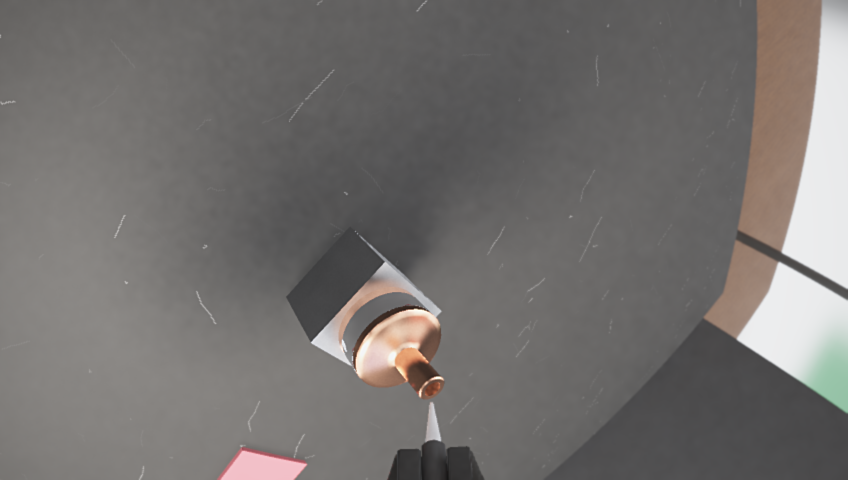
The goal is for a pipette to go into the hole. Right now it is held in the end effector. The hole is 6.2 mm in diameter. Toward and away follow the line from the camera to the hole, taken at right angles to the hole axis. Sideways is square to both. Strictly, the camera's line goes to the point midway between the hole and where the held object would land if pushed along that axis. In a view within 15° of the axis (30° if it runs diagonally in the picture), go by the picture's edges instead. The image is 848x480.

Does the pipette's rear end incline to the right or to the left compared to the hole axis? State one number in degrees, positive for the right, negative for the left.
-27.5
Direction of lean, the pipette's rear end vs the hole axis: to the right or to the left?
Left
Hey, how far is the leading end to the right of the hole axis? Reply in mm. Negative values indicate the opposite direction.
-3.4
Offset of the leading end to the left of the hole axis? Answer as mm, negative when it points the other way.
3.4
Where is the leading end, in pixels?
(431, 403)
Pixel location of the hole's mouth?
(432, 389)
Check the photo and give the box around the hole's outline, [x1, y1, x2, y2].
[424, 382, 440, 395]
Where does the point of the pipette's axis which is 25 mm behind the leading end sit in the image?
(434, 465)
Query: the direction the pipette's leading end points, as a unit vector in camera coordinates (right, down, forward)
[-0.02, -0.51, 0.86]
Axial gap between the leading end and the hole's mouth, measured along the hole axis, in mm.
3.5 mm
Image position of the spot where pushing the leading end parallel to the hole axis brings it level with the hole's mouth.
(426, 396)
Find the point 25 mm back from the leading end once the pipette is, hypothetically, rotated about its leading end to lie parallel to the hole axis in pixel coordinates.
(474, 453)
